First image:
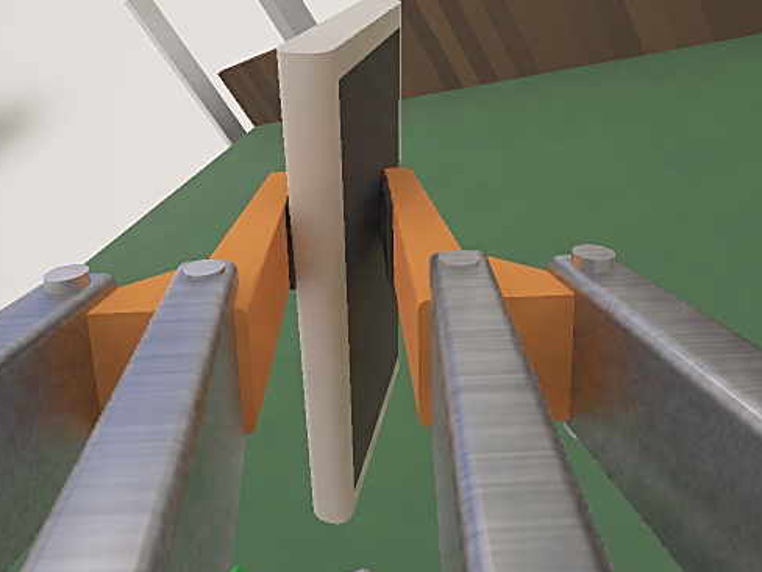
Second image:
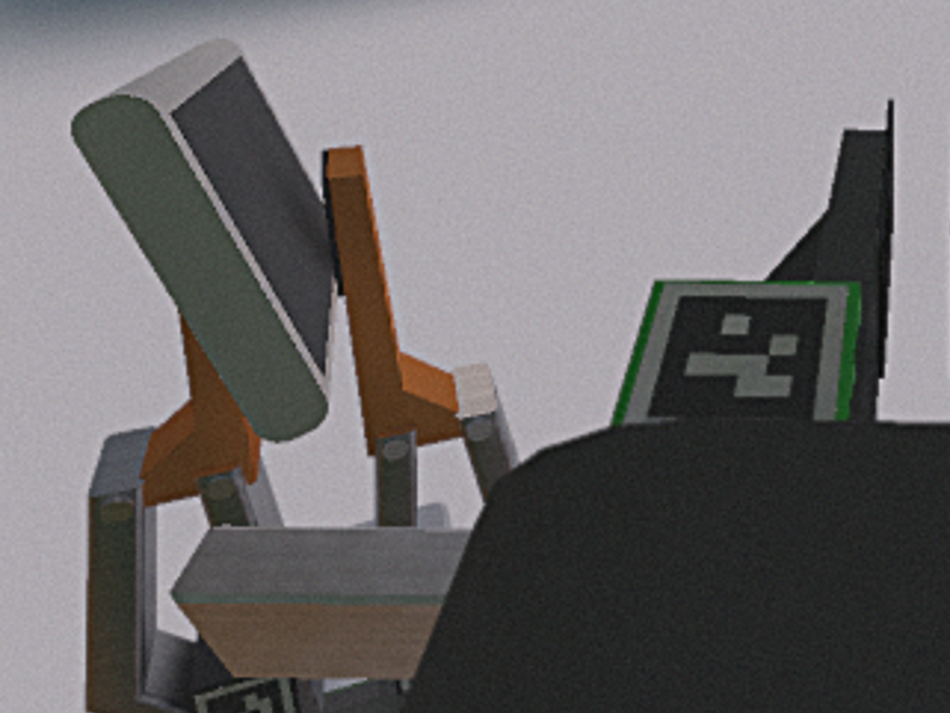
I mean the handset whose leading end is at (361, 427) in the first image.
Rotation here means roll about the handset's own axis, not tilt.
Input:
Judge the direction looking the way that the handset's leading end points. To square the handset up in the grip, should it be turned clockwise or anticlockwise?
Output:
Anticlockwise
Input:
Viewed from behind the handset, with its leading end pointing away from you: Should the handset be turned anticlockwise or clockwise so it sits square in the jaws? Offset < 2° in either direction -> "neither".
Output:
Anticlockwise
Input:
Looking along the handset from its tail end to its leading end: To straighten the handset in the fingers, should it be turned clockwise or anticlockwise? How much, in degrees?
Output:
Anticlockwise, 18°
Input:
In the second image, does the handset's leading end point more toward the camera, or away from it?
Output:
Toward
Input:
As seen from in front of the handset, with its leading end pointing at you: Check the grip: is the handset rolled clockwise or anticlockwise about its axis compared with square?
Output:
Anticlockwise
